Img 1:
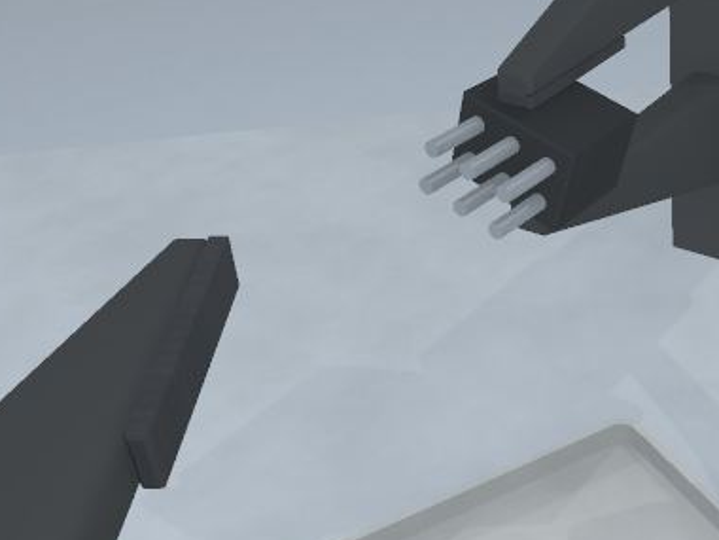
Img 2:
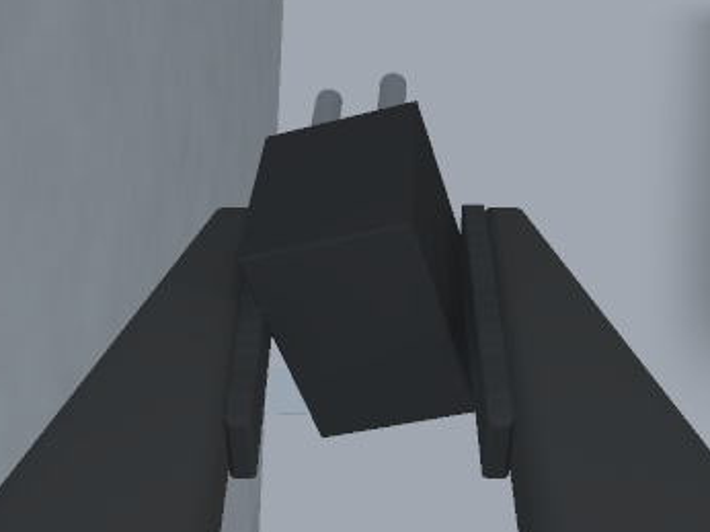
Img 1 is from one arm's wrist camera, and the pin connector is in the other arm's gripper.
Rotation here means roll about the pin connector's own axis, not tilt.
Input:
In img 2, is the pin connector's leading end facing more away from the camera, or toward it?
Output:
Away
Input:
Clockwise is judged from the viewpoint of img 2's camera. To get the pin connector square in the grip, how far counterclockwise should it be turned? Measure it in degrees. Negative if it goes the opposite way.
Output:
-17.4
